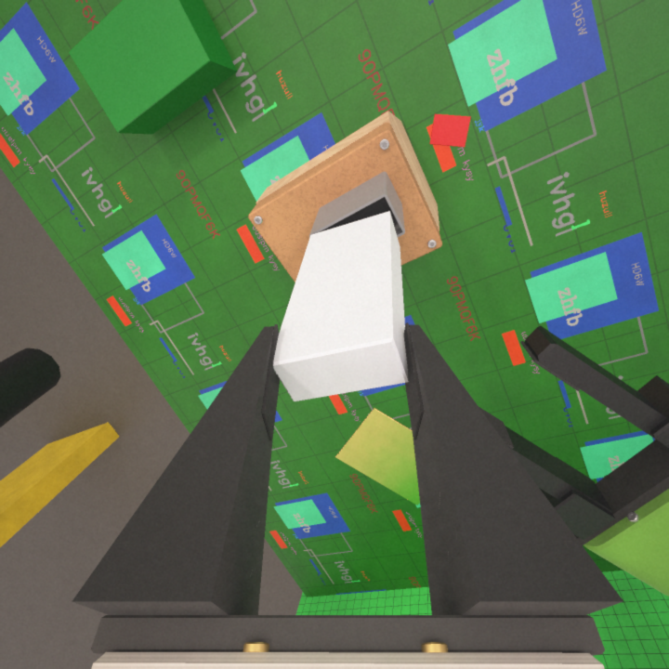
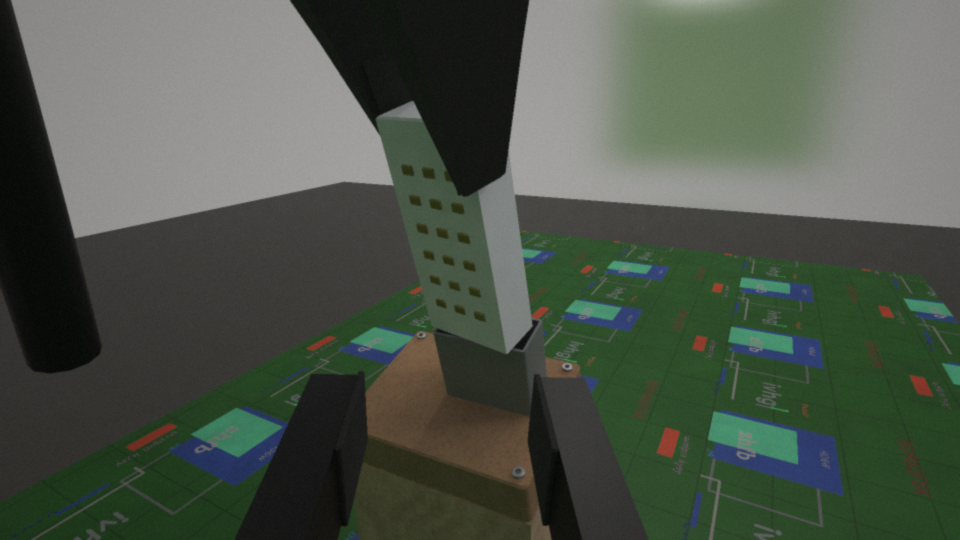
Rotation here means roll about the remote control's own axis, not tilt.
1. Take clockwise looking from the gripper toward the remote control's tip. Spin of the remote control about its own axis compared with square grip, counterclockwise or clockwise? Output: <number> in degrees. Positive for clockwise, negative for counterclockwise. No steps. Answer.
-19
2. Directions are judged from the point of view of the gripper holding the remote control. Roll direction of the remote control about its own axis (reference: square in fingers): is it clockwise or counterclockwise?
Counterclockwise
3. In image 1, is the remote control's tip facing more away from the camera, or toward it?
Away
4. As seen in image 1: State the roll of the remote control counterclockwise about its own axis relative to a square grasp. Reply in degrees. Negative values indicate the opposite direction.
19
